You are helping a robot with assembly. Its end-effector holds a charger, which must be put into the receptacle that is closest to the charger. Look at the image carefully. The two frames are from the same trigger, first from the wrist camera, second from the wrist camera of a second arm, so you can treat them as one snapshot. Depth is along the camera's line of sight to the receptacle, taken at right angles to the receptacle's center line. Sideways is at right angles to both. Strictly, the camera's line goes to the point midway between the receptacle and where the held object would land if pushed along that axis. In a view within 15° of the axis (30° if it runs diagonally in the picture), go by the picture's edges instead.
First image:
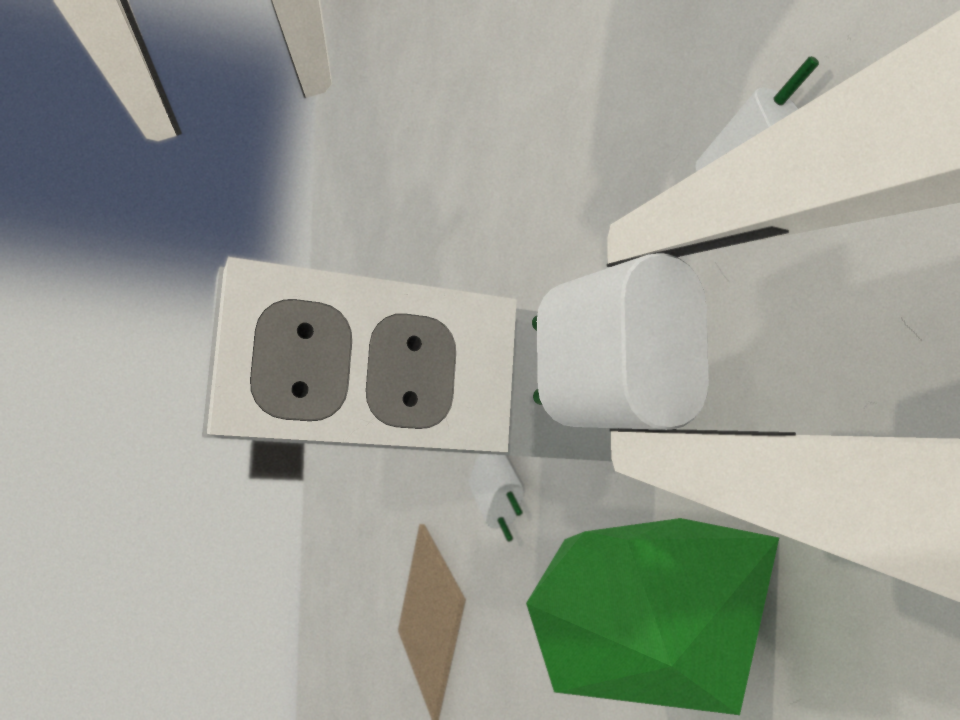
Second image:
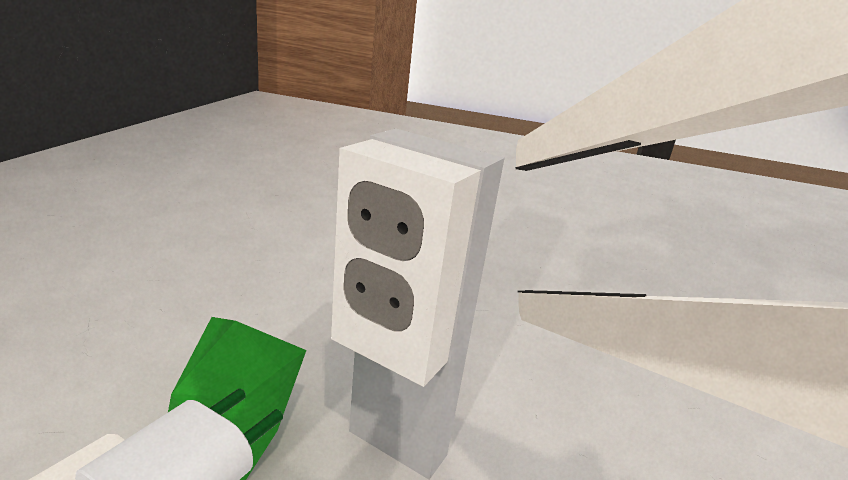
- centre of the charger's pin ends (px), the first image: (539, 359)
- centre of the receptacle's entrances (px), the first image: (412, 371)
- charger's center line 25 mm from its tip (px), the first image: (589, 352)
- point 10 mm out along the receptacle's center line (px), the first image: (421, 368)
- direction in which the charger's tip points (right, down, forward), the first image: [-0.38, 0.07, 0.92]
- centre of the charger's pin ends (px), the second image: (260, 403)
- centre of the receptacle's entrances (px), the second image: (377, 295)
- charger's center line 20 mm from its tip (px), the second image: (212, 438)
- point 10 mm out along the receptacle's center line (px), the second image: (363, 304)
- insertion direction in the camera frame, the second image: [0.51, -0.32, 0.79]
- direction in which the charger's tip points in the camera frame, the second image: [0.52, -0.32, 0.79]
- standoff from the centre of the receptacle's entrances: 68.6 mm
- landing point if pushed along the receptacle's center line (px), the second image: (374, 317)
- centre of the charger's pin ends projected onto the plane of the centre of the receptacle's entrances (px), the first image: (447, 376)
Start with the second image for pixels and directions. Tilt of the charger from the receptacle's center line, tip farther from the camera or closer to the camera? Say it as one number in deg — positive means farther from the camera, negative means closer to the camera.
0
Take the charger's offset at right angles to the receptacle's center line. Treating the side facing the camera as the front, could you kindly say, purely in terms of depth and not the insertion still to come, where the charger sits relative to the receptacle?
Behind it
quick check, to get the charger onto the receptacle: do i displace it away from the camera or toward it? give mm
toward the camera, 10.3 mm
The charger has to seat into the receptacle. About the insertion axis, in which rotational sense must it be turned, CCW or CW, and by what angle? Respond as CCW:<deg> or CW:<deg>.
CW:5
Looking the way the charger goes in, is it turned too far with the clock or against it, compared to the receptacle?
Against it
